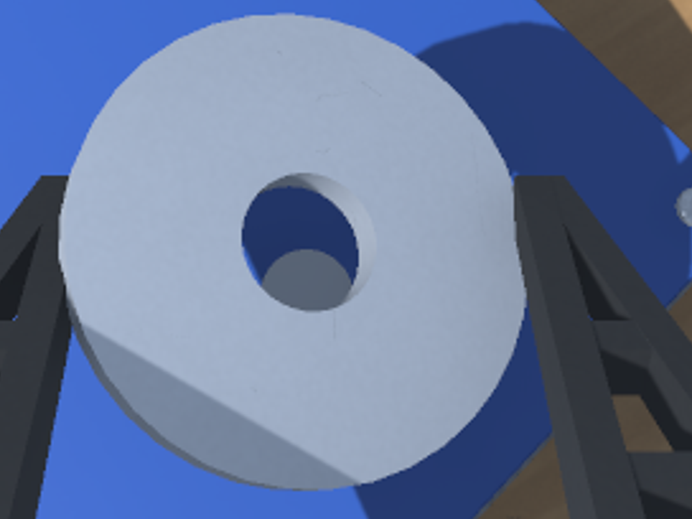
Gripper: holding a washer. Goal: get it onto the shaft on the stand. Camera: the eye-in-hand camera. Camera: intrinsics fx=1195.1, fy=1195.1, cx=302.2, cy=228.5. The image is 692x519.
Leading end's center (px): [294, 252]
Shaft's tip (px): [307, 294]
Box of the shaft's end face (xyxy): [261, 249, 352, 340]
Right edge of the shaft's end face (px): [353, 295]
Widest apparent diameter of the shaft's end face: 93 px
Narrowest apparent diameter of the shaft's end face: 90 px
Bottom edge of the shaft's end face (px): [307, 341]
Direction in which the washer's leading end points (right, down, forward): [-0.30, 0.23, 0.93]
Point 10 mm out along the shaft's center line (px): [320, 275]

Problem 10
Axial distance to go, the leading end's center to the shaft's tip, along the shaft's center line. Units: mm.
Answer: Unclear when looking along the axis: probably 0 to 11 mm. A side view would settle it.
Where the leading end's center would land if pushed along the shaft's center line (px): [289, 263]

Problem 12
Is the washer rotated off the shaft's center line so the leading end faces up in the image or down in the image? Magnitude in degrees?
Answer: Down, 1°

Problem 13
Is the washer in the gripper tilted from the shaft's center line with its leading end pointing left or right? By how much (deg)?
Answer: Left, 11°

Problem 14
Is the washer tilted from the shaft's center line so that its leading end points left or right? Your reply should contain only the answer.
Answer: Left

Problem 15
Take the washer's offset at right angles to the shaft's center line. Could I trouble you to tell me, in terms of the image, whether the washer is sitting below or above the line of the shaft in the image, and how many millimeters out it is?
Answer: Above, 3 mm

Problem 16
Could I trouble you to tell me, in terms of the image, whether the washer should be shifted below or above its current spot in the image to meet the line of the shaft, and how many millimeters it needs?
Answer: Below, 3 mm
